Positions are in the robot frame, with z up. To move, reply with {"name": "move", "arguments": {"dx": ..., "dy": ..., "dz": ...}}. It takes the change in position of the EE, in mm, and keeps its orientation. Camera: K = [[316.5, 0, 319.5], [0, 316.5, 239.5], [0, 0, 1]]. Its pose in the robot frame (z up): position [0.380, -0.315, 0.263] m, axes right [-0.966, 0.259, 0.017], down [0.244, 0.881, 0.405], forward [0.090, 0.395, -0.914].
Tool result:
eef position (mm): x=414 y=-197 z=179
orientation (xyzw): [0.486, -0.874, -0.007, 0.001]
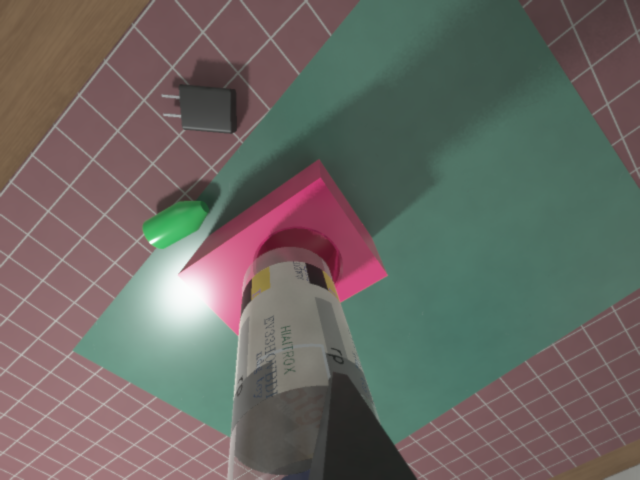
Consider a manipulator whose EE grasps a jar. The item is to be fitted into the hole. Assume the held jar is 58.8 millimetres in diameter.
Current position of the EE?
x=414 y=-197 z=179
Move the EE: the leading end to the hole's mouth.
{"name": "move", "arguments": {"dx": -7, "dy": -2, "dz": -12}}
